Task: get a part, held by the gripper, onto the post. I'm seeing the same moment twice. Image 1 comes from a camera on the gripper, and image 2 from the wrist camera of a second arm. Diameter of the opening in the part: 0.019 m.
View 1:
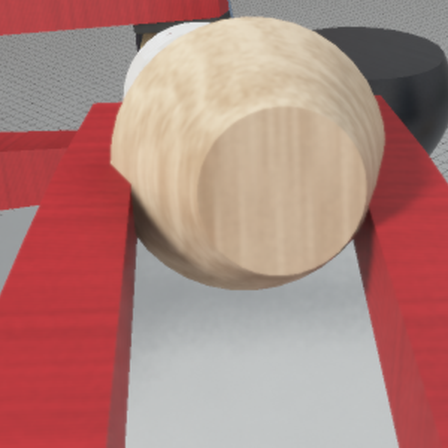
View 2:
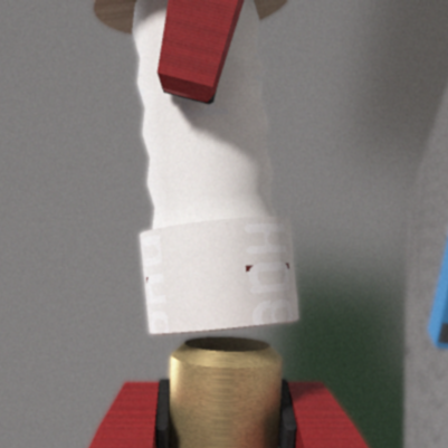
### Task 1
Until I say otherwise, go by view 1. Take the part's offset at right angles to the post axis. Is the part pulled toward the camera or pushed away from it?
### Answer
pulled

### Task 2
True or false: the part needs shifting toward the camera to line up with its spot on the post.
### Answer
False

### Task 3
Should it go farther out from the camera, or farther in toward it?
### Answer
Farther out from the camera, 1 mm.

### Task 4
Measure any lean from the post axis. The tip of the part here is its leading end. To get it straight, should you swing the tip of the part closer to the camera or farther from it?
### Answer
closer

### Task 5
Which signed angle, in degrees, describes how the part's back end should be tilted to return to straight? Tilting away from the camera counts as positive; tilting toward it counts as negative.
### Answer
+8.0°

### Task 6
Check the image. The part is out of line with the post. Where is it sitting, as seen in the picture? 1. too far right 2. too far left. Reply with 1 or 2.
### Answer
1

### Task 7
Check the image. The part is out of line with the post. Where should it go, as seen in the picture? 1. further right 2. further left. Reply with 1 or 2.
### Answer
2

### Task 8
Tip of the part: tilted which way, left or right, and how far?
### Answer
6.4° to the left

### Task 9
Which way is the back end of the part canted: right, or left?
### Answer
It's canted right.
